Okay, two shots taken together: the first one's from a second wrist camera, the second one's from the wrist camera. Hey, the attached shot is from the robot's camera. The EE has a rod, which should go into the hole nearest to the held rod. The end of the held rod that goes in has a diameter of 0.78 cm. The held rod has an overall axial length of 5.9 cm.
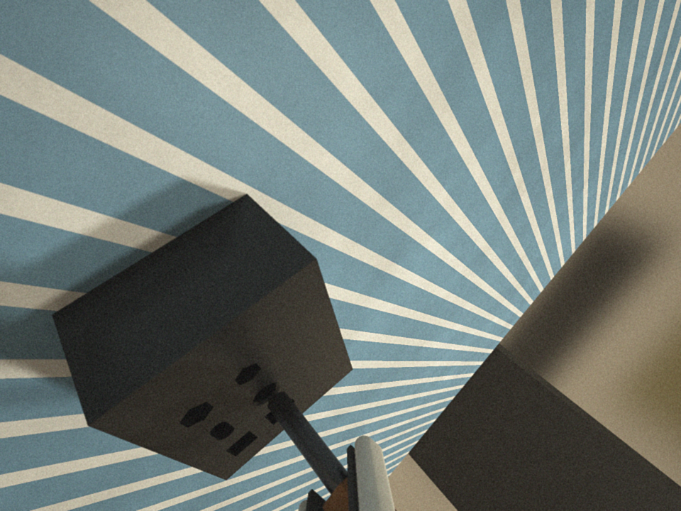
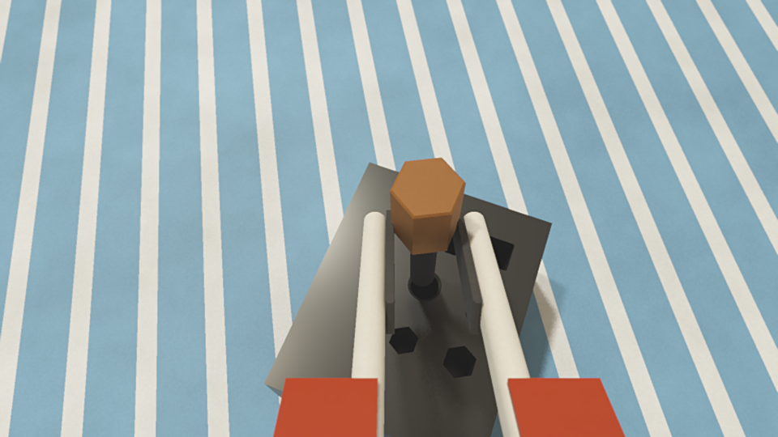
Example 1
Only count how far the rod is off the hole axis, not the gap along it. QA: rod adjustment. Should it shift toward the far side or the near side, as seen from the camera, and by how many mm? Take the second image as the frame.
Near side, 2.0 mm
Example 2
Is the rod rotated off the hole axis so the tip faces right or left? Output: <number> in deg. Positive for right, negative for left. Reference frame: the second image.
+2
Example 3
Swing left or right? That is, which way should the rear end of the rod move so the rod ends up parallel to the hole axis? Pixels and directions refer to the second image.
Right
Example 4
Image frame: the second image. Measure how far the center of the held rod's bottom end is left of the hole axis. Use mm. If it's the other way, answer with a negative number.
+1.3
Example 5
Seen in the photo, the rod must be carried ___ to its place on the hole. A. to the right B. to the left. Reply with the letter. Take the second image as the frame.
A
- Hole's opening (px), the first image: (266, 394)
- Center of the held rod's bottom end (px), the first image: (275, 398)
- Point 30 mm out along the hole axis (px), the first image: (316, 466)
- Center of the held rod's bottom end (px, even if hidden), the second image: (422, 275)
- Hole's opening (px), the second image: (424, 285)
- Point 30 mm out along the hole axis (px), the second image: (430, 249)
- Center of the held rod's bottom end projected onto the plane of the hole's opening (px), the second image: (421, 278)
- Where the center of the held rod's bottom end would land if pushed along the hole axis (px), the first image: (271, 392)
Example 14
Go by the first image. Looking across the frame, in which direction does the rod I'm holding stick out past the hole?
To the right.
